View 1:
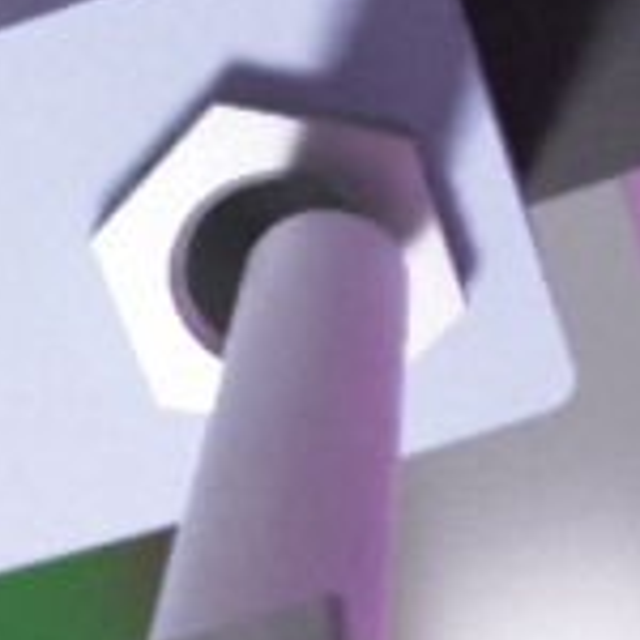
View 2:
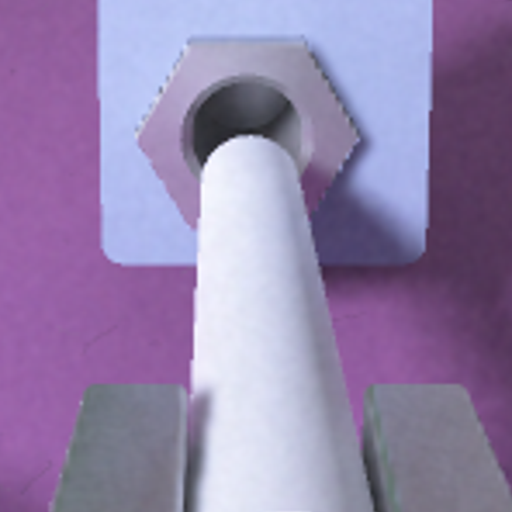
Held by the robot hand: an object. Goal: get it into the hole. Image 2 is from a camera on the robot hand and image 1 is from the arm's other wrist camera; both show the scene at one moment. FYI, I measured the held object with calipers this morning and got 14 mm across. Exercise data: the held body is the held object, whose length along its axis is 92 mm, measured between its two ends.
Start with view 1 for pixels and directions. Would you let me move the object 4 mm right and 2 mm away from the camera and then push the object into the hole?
No. That move goes the wrong way. Swing the object's back end 4° right, pivoting on its tip. Shift the object 4 mm left and 2 mm away from the camera. Then guide it straight in.
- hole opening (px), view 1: [280, 275]
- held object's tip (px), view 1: [327, 287]
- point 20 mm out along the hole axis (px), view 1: [277, 377]
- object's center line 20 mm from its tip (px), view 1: [309, 401]
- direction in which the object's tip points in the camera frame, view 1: [0.14, -0.27, 0.95]
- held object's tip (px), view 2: [250, 183]
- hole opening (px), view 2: [247, 138]
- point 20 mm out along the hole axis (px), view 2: [251, 192]
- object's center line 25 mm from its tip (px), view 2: [255, 246]
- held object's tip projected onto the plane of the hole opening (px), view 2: [249, 166]
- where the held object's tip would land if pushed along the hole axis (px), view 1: [326, 257]
